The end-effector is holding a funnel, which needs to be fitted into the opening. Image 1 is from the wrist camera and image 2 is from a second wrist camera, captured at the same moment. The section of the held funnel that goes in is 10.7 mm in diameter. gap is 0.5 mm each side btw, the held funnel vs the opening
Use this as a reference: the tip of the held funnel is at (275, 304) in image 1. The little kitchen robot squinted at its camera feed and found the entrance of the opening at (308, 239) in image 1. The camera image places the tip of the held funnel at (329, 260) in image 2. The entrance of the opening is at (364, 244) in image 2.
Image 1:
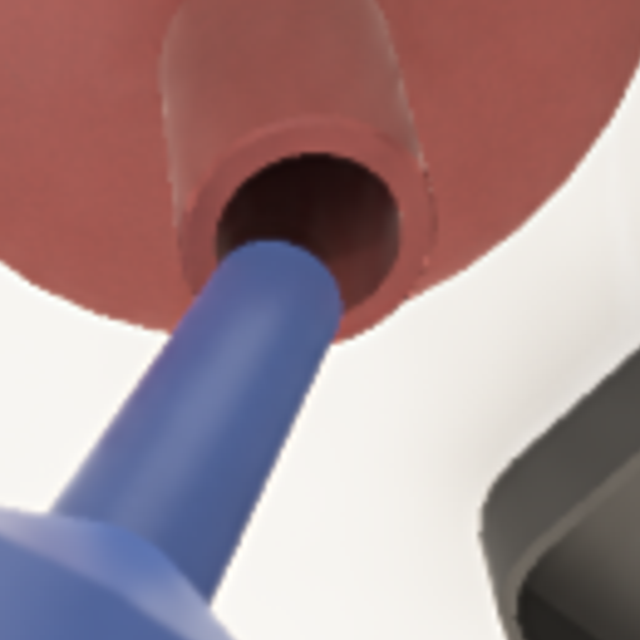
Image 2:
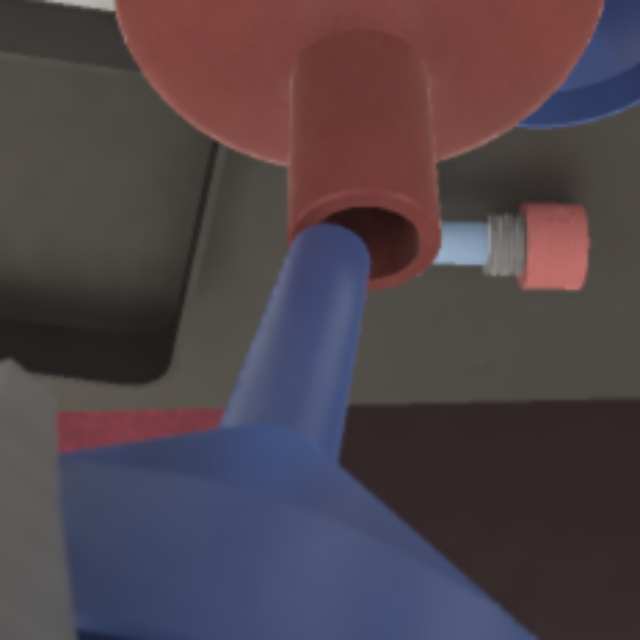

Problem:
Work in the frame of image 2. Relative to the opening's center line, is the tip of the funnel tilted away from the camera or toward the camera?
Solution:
Away
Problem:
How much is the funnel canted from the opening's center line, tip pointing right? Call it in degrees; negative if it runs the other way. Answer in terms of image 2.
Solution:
+8
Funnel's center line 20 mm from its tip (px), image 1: (181, 467)
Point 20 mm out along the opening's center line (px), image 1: (340, 410)
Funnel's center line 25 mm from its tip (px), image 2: (288, 404)
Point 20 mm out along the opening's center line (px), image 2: (369, 403)
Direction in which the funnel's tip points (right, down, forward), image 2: [0.22, -0.46, 0.86]
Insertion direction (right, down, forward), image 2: [0.05, -0.72, 0.69]
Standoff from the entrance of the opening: 2.5 mm
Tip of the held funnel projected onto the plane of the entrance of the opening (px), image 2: (328, 241)
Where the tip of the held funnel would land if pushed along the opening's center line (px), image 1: (271, 284)
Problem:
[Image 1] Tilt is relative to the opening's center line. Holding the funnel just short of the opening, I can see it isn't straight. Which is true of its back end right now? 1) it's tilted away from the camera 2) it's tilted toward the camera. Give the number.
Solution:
2
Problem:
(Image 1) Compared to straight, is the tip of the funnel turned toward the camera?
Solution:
No
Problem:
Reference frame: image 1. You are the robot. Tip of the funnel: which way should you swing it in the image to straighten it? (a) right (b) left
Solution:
b
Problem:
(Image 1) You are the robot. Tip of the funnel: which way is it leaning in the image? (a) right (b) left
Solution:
a
